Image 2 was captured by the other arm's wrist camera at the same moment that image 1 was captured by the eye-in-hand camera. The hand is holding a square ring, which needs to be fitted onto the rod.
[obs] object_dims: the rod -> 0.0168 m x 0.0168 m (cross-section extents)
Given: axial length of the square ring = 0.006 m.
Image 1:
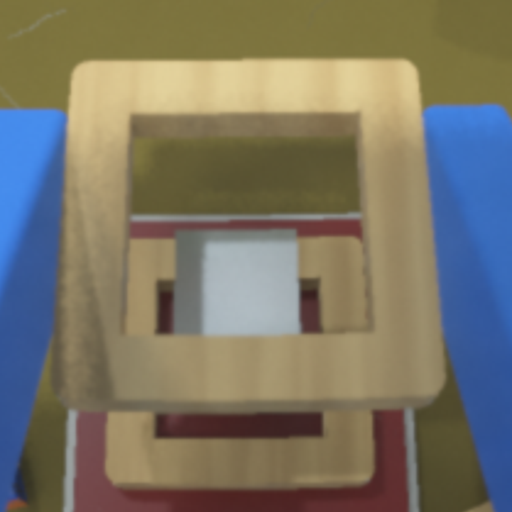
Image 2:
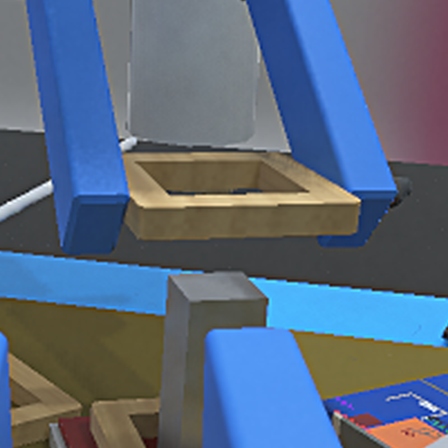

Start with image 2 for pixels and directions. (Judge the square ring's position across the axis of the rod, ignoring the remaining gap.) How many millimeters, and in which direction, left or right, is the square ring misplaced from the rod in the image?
1.3 mm, left
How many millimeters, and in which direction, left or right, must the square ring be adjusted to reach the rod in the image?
1.3 mm, right
